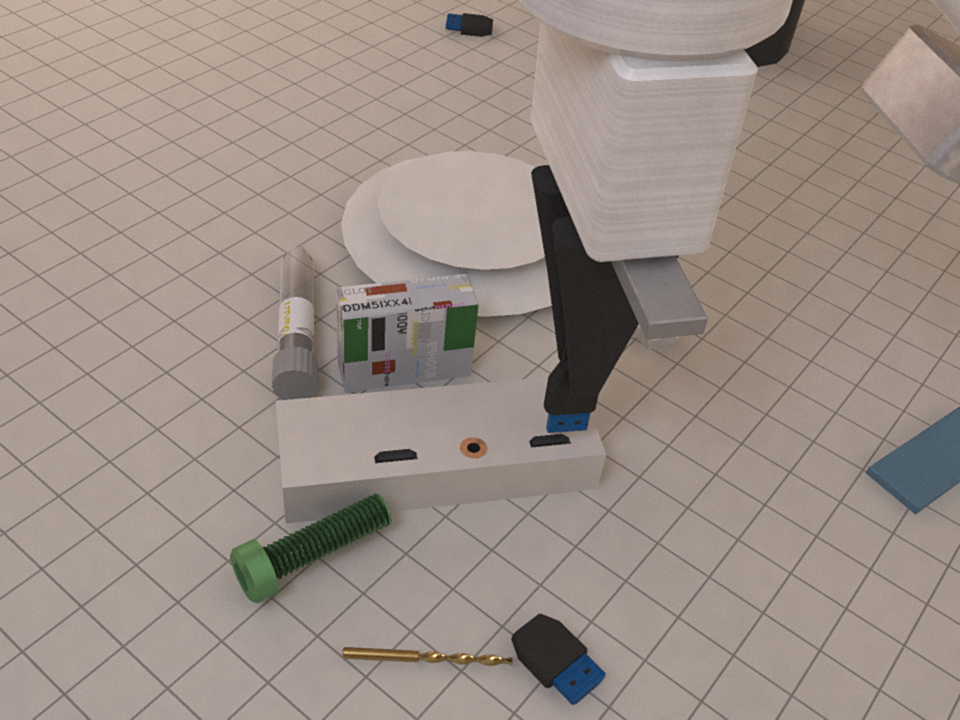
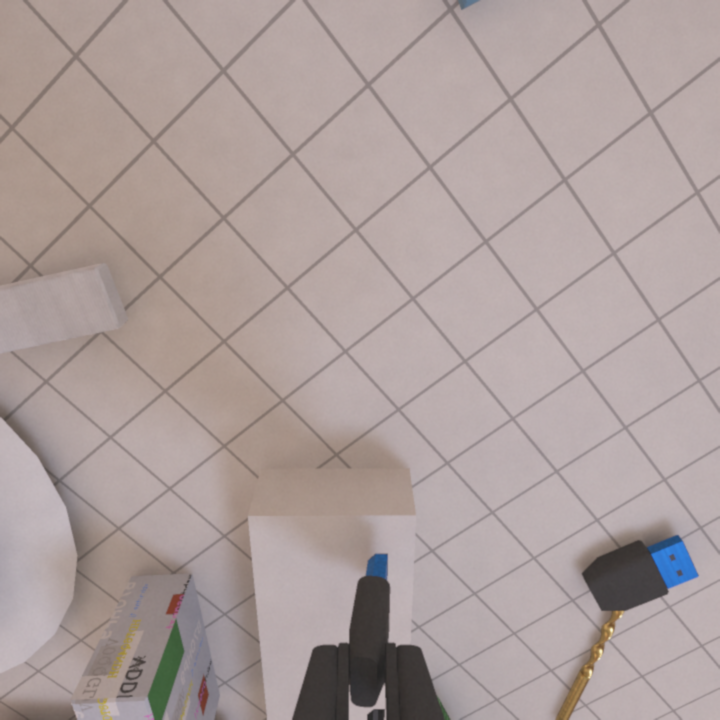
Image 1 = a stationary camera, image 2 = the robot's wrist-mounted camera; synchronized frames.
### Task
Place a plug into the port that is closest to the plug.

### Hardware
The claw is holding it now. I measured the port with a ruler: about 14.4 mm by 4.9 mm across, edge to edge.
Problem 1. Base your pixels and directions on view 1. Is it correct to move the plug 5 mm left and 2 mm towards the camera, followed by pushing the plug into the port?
No. Tilt the plug's back end 7° towards the camera, pivoting on its leading end. Then make that move, and push it straight in.
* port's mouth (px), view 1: (549,440)
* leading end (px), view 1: (565,427)
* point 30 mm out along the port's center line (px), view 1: (561,380)
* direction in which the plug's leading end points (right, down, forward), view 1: [-0.09, 0.79, 0.61]
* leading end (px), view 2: (377,577)
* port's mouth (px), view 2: (377,576)
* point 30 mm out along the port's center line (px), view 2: (381,690)
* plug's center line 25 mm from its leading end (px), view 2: (365,670)
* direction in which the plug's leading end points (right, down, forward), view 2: [0.12, -0.36, 0.93]
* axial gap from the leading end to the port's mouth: 6 mm
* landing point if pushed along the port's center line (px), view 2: (376,560)
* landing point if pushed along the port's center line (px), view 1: (563,438)
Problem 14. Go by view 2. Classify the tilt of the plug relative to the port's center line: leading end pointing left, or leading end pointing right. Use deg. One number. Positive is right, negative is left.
7
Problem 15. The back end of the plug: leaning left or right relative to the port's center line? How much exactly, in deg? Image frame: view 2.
left, 7°
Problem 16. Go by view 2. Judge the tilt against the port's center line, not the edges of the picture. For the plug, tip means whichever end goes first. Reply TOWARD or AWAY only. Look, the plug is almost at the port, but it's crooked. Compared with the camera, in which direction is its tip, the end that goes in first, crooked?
AWAY
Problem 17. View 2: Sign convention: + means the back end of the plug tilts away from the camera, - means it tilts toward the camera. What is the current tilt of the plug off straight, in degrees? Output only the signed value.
-2
